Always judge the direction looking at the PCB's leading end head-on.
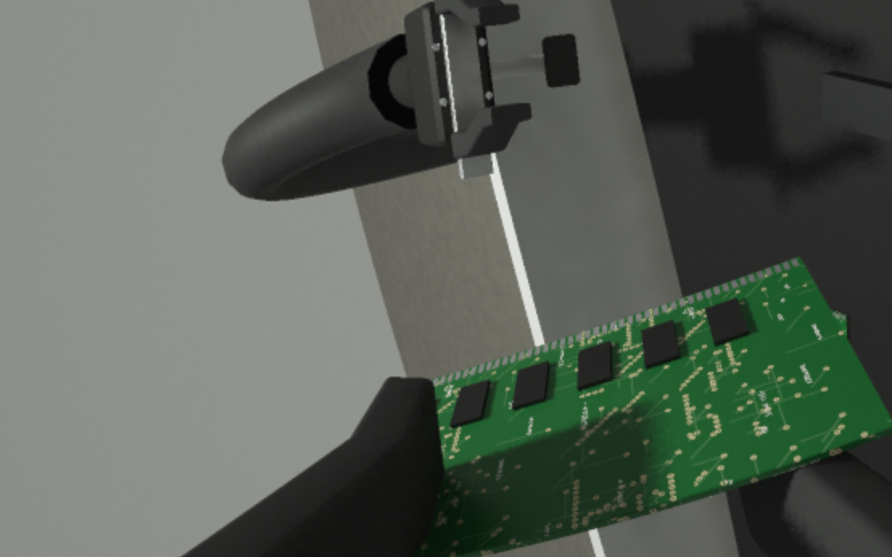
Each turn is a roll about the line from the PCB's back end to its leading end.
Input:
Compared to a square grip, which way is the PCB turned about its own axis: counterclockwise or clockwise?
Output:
clockwise
